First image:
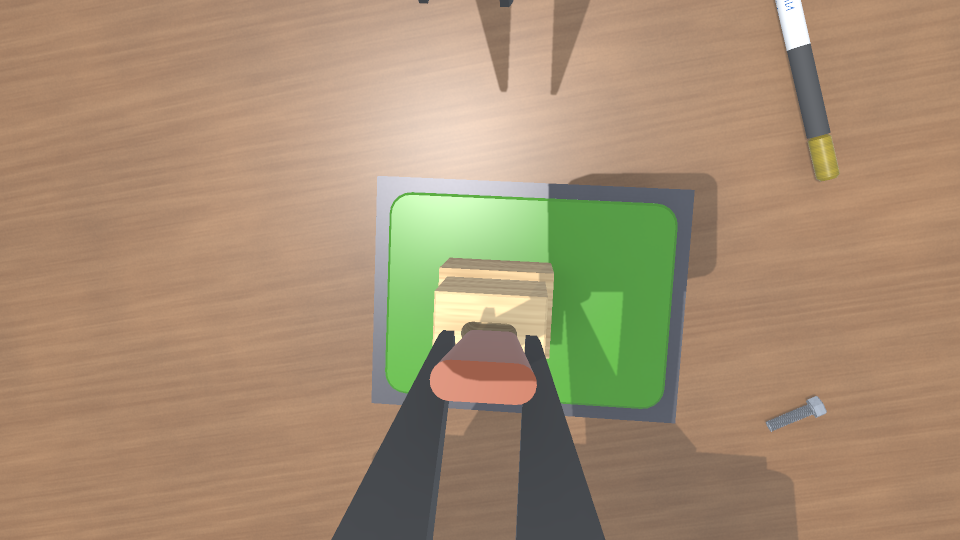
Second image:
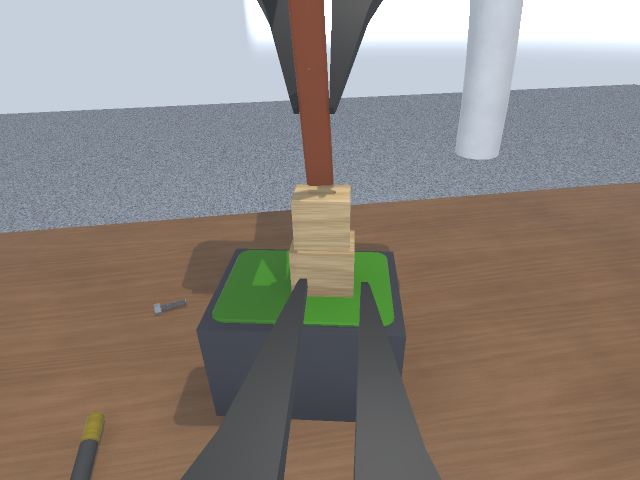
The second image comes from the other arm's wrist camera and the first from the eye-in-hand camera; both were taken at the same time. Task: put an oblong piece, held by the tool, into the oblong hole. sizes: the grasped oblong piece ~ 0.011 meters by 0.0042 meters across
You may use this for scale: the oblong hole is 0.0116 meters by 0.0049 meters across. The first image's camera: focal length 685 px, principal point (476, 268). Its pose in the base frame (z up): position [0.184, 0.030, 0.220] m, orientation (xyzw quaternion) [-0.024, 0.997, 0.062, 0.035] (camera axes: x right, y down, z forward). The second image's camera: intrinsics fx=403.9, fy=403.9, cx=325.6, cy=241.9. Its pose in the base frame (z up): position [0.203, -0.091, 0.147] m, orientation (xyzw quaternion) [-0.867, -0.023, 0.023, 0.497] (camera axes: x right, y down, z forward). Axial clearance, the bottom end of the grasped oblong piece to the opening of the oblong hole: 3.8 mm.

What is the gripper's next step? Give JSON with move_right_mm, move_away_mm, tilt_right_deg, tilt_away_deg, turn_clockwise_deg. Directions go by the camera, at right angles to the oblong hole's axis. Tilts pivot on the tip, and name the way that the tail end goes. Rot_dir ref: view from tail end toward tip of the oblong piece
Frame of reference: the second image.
{"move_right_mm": 0.6, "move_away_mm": -0.6, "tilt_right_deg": 3, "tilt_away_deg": 9, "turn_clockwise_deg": 0}

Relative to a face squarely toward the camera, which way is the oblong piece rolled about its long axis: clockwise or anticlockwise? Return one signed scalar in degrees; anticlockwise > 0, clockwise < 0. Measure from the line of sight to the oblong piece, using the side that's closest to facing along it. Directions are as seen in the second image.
-6
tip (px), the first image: (491, 341)
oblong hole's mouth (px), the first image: (489, 334)
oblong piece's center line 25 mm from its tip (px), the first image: (489, 350)
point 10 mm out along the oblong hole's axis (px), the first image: (486, 345)
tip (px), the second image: (320, 182)
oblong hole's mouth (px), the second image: (322, 192)
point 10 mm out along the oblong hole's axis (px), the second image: (321, 168)
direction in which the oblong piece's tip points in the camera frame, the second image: [0.06, 0.77, 0.64]
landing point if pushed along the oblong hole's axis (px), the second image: (320, 191)
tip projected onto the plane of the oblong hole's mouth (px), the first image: (492, 337)
